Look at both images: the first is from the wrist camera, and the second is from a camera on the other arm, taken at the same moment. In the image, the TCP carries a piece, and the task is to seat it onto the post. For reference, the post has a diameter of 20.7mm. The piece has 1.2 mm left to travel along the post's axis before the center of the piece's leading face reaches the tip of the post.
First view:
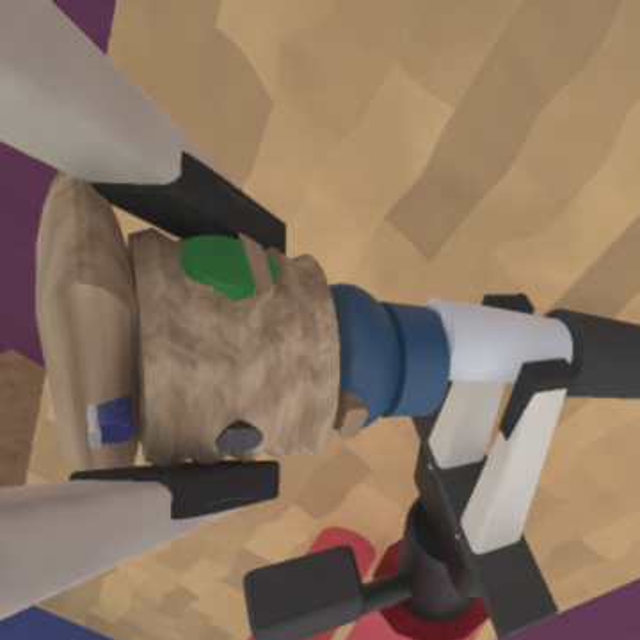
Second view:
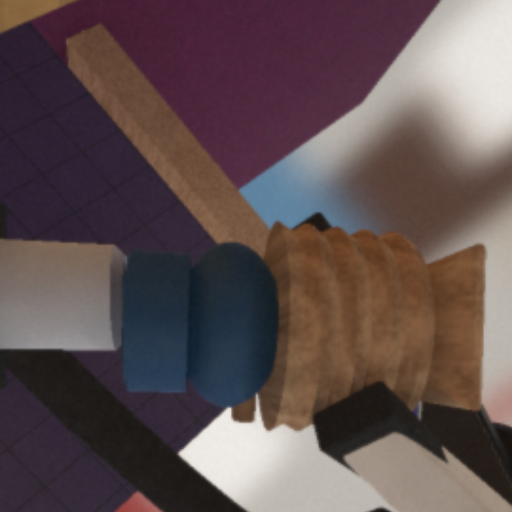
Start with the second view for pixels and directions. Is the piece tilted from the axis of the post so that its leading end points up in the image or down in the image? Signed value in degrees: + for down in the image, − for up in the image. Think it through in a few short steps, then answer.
Leading end at [131, 320]
50 mm back along its center line: [374, 332]
If it were straight, that would be at [372, 325]
The difference has a component of 7.0 px down in the image
At about 4.63 px/mm, that's 7.0 / 4.63 = 1.5 mm
Its back end leans asin(1.5 / 50) = 2° that way, so its leading end points up in the image
Answer: -2
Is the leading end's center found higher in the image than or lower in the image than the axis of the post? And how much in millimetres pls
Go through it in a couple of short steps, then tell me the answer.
Leading end at [131, 320], post at [126, 298]
Gap along the axis ≈ 1.2 mm
Pushed straight on, it lands at [124, 320]
Its miss has a component of 22.6 px down in the image
Scale that way ≈ 5.1 px/mm
Offset = 22.6 / 5.1 = 4.4 mm
Answer: Lower, 4.4 mm
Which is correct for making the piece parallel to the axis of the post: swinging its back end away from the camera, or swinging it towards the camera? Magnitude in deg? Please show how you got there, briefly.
If it were straight, the piece would be seen about 85° from end-on
It's seen about 84° from end-on
Its back end leans 85 - 84 = 1° towards the camera, so its leading end points away from the camera
Answer: Away, 1 deg
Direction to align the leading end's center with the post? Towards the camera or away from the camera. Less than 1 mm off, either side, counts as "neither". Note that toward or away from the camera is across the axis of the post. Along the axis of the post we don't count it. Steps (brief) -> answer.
The second view: leading end at [131, 320], post at [126, 298]
The first view: leading end at [423, 361], post at [427, 337]
Let g be the gap along the axis, d the offset away from the second view's camera, and s the offset downward in the second view
s ≈ 4.4 mm
In the second view it looks 0.8 mm out along the axis: 1.0 g + 0.09 d = 0.8
In the first view it looks 6.2 mm across the axis (down is positive): -0.83 d + 0.56 s = 6.2
Solving: g = 1.2 mm, d = -4.5 mm
Answer: Away
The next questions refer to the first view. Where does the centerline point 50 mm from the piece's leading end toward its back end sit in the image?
[166, 352]
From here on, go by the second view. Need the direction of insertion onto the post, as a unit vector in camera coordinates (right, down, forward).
[-0.97, 0.00, -0.24]
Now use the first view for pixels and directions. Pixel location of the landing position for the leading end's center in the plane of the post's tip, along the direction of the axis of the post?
[427, 362]
